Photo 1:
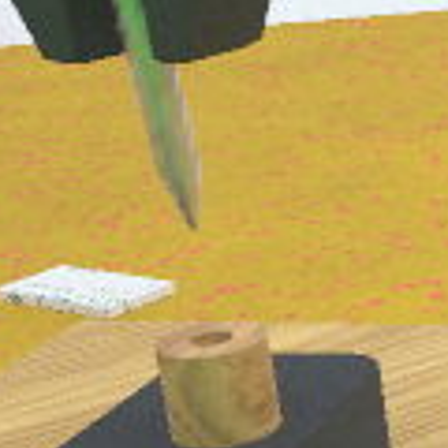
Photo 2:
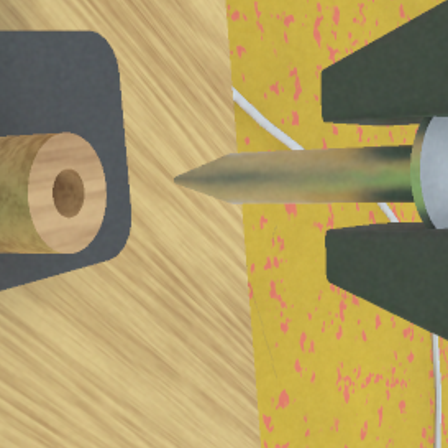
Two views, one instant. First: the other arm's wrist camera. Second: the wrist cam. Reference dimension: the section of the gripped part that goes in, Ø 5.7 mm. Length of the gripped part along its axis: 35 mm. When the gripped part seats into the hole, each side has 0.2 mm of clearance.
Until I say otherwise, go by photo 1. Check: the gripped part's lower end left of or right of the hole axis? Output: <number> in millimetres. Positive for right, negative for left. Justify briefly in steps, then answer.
Tip at (194, 230), hole at (211, 338)
Gap along the axis ≈ 14.3 mm
Pushed straight in, it lands at (212, 332)
Its miss has a component of 2.9 px right
Scale that way ≈ 7.69 px/mm
Offset = 2.9 / 7.69 = 0.4 mm
Answer: +0.4

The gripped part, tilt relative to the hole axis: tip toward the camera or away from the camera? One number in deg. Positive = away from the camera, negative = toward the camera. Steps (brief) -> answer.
If it were straight, the gripped part would be seen about 76° from end-on
It's seen about 71° from end-on
Its back end leans 76 - 71 = 5° toward the camera, so its tip points away from the camera
Answer: +5

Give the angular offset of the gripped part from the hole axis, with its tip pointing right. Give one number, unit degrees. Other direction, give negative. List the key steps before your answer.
Tip at (194, 230)
20 mm back along its center line: (157, 83)
If it were straight, that would be at (167, 79)
The difference has a component of 11.3 px left
At about 8.22 px/mm, that's 11.3 / 8.22 = 1.4 mm
Its back end leans asin(1.4 / 20) = 4° that way, so its tip points right
Answer: +4

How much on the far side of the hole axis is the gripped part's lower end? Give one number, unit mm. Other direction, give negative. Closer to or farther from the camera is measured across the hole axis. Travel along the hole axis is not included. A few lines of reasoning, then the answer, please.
Photo 1: tip at (194, 230), hole at (211, 338)
Photo 2: tip at (176, 180), hole at (68, 193)
Let g be the gap along the axis, d the offset away from photo 1's camera, and s the offset to the right in photo 1
s ≈ 0.4 mm
In photo 1 it looks 14.4 mm out along the axis: 0.95 g + 0.31 d = 14.4
In photo 2 it looks -1.2 mm across the axis (down is positive): -0.6 d + 0.8 s = -1.2
Solving: g = 14.3 mm, d = 2.5 mm
Answer: +2.5
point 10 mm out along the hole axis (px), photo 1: (198, 267)
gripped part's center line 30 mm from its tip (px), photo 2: (402, 173)
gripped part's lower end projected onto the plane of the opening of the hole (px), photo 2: (80, 182)

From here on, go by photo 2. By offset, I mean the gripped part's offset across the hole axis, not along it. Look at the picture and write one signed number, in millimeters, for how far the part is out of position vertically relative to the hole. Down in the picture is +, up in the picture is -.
-1.2 mm

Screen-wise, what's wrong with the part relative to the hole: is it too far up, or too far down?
It's too far up on the screen.

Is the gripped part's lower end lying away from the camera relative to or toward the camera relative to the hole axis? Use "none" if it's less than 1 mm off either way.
away
